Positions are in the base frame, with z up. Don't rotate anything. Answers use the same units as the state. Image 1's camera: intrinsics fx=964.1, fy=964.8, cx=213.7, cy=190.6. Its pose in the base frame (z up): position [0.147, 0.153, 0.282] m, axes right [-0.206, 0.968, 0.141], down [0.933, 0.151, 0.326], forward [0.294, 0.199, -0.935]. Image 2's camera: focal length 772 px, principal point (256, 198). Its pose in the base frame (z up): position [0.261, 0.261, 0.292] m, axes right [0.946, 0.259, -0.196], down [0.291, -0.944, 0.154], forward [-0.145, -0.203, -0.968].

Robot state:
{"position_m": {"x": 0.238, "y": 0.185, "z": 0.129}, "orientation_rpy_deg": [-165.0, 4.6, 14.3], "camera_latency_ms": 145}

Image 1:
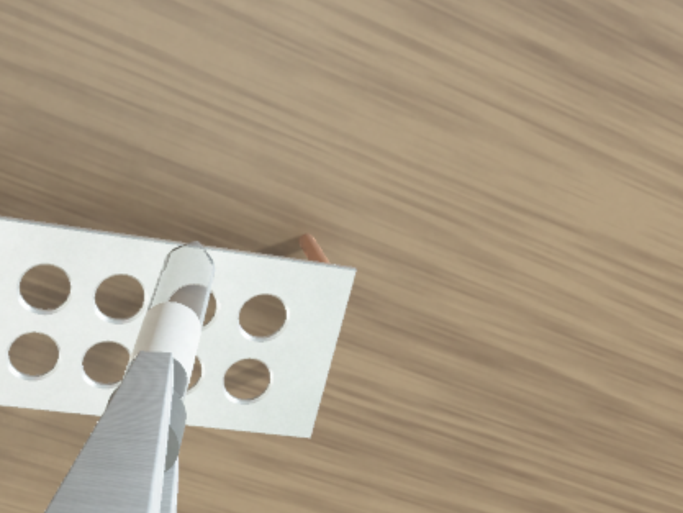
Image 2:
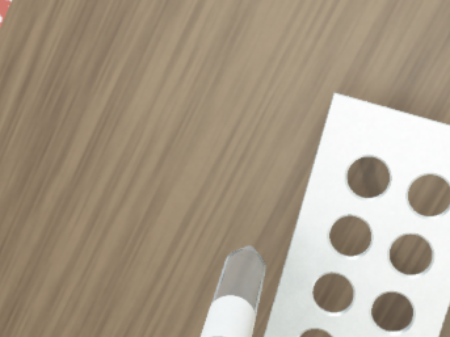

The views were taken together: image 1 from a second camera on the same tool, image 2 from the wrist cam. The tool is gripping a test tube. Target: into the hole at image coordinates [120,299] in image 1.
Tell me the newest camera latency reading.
145 ms

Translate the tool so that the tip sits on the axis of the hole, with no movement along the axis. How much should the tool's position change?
{"x": 0.027, "y": -0.012, "z": 0.000}
